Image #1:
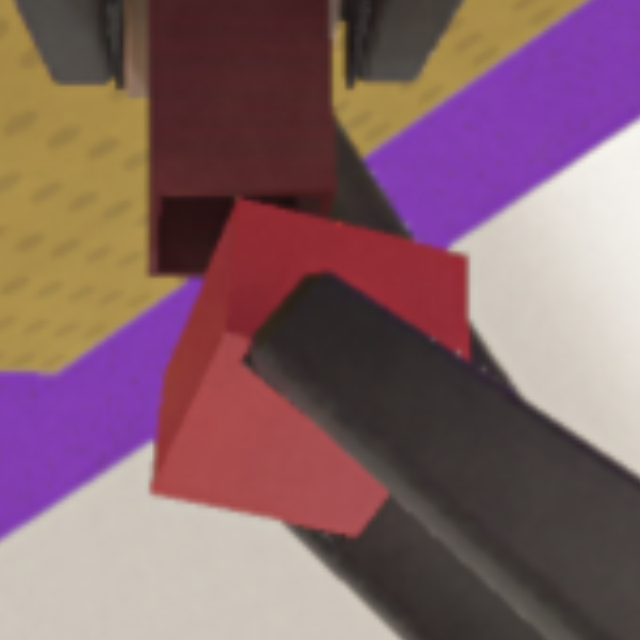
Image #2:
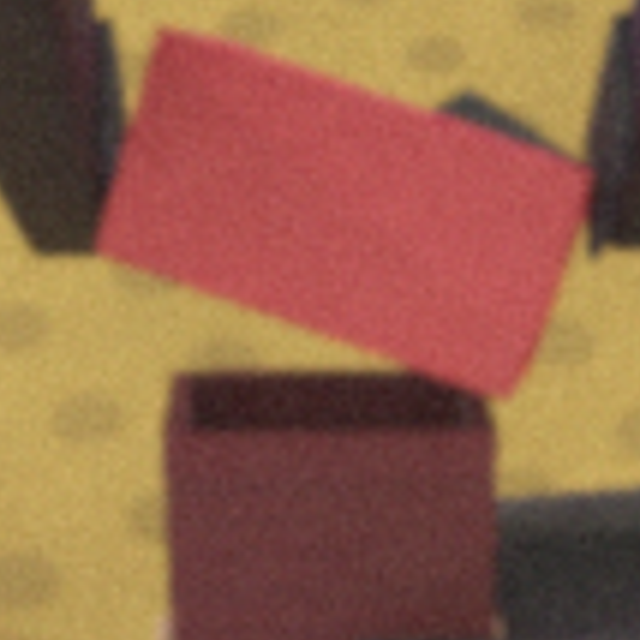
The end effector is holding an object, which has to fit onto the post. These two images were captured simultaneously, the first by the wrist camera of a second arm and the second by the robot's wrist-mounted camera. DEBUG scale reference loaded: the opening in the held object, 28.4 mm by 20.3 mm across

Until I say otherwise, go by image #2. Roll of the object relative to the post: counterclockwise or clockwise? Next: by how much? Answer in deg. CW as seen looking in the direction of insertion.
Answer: Clockwise, 12 deg
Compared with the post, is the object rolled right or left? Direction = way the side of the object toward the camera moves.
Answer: Left
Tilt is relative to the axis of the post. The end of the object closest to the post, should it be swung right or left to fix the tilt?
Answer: It should be swung right.
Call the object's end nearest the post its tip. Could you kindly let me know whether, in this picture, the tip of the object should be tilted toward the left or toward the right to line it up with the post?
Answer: The tip should be tilted toward the right.
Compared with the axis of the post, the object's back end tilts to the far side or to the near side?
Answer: Far side
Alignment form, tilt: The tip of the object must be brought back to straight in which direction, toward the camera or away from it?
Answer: The tip must be brought back 7° away from the camera.
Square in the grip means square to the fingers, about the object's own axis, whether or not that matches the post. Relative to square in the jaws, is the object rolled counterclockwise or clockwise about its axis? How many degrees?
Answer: Clockwise, 10 deg
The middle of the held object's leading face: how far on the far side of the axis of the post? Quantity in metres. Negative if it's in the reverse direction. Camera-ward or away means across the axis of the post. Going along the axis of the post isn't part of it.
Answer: -0.008
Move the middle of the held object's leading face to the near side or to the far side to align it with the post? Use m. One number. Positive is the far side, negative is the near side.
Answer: 0.008
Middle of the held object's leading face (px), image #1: (305,316)
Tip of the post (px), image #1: (234,237)
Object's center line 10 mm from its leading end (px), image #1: (301,390)
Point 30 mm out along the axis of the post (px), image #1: (238,500)
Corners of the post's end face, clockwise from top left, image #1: (148,188), (336,190), (307,278), (147,278)
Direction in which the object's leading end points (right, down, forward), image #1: [0.08, -0.86, 0.50]
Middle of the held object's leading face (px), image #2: (327,315)
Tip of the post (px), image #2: (327,399)
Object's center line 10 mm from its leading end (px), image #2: (366,192)
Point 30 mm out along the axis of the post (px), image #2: (324,26)
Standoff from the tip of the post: 0.009 m
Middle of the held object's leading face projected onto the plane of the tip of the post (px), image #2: (328,426)
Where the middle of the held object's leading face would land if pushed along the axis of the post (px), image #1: (303,238)
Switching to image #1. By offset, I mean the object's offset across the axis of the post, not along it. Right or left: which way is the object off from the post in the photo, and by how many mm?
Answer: Right, 8 mm
